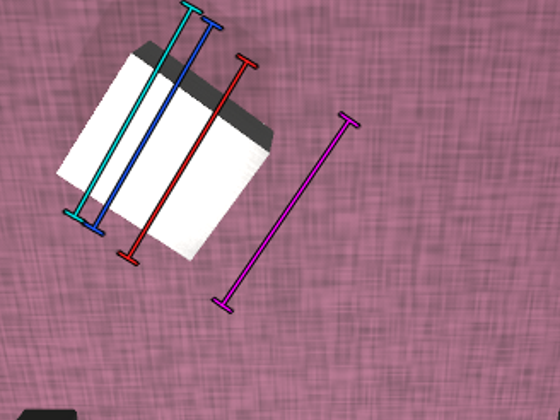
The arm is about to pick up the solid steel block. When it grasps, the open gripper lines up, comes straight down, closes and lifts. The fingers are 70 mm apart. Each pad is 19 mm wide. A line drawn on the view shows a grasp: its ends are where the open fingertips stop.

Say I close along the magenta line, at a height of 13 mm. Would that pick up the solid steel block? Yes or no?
No
